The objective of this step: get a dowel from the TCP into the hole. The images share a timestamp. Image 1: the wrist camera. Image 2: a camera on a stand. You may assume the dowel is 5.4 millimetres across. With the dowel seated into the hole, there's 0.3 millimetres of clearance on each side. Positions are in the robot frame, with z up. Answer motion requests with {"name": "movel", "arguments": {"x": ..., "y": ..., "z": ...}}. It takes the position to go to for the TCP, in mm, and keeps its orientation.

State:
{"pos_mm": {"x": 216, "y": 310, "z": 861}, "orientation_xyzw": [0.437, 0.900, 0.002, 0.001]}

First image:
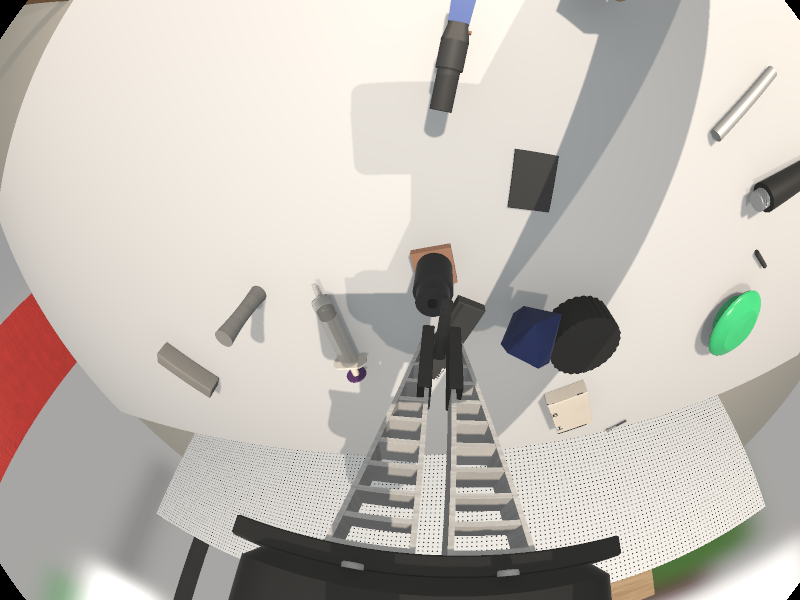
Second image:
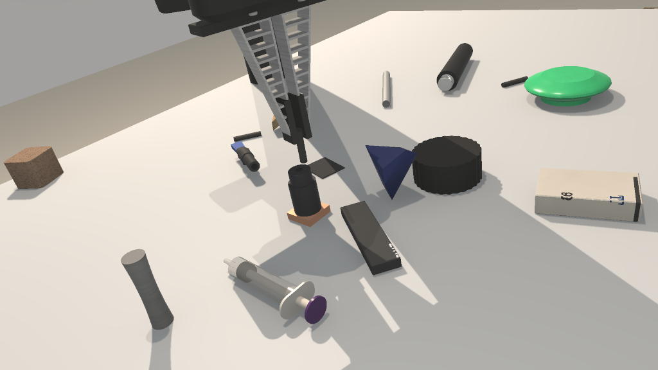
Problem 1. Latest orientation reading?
[0.437, 0.900, 0.002, 0.001]

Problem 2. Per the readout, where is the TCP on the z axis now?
861 mm
